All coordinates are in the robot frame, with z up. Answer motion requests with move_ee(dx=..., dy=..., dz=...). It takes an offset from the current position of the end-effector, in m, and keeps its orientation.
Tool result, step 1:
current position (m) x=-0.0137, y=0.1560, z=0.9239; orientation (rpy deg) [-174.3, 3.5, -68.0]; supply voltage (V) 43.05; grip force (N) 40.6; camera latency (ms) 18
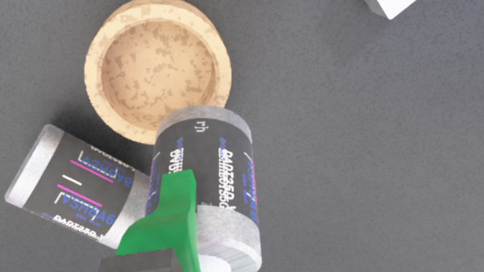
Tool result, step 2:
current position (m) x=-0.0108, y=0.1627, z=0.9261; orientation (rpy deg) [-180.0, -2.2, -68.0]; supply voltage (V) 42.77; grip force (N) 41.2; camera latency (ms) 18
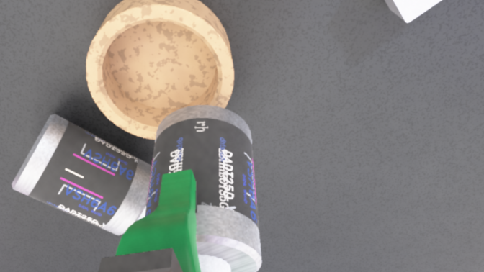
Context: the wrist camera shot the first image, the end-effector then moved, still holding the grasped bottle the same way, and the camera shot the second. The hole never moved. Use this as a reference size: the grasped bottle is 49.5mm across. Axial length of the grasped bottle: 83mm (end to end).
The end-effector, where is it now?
x=-0.0108, y=0.1627, z=0.9261

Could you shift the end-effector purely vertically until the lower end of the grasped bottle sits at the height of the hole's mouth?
move_ee(dx=0.0000, dy=0.0000, dz=-0.0103)

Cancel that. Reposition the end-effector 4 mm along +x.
move_ee(dx=0.0040, dy=0.0000, dz=0.0000)
